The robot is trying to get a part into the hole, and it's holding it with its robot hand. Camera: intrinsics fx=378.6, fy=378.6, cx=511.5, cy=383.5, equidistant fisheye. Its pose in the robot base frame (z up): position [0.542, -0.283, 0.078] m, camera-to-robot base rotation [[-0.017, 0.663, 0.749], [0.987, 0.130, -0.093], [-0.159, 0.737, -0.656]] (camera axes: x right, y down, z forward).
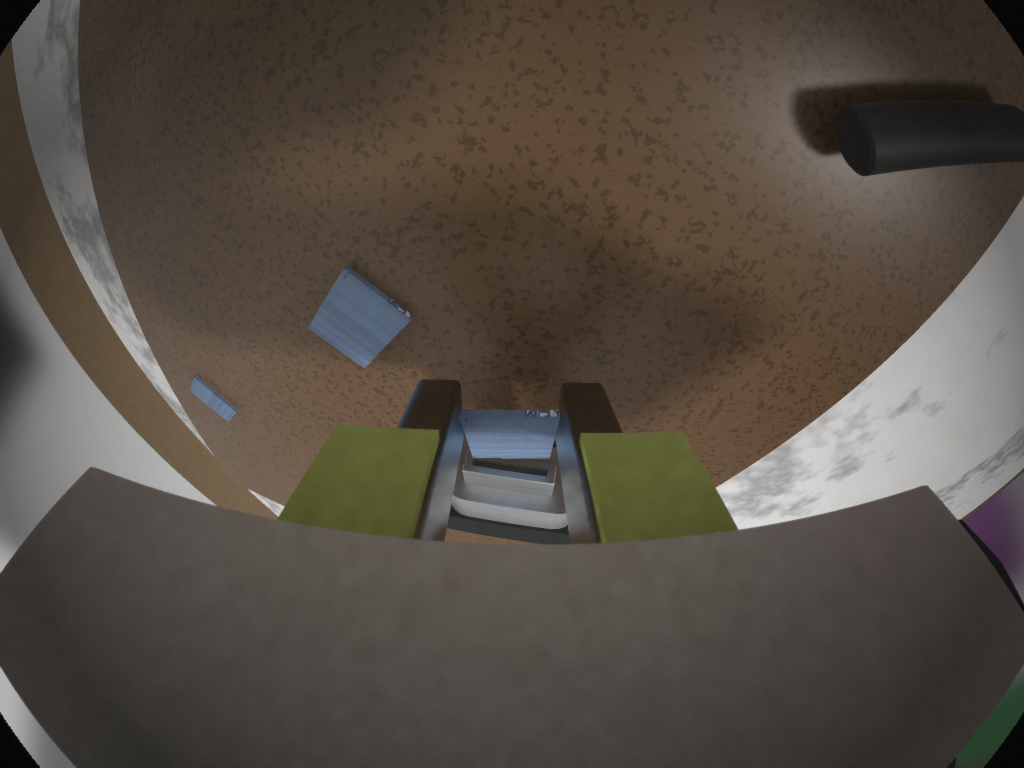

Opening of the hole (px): (509, 467)
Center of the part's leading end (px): (511, 455)
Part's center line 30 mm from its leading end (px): (509, 416)
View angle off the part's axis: 18 deg
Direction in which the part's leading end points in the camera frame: [0.01, 0.49, 0.87]
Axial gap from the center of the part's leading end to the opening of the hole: 4.2 mm
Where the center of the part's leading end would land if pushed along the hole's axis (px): (510, 462)
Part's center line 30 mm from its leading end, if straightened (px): (513, 394)
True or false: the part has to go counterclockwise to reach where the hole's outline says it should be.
False.
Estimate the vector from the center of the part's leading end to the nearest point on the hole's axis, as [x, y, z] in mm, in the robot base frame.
[0.0, -0.1, 2.1]
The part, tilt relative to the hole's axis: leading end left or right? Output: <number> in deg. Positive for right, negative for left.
1
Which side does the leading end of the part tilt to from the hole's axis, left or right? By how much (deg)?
Right, 1 deg
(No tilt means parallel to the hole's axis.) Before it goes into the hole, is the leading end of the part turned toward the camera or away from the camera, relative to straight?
away
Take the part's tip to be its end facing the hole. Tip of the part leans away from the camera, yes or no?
Yes
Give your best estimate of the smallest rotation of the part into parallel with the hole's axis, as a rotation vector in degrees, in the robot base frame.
[0, -13, 0]
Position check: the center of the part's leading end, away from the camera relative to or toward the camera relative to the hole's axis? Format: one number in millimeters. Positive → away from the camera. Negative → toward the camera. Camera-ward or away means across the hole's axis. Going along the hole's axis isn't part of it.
2.1
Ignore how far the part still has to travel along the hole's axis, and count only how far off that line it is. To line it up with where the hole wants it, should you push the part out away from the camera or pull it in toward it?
Pull in
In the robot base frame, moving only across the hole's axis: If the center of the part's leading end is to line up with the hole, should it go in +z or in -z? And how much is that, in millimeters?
+z, 2.1 mm
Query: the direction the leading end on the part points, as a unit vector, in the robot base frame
[0.98, -0.01, -0.22]
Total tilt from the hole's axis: 13 deg
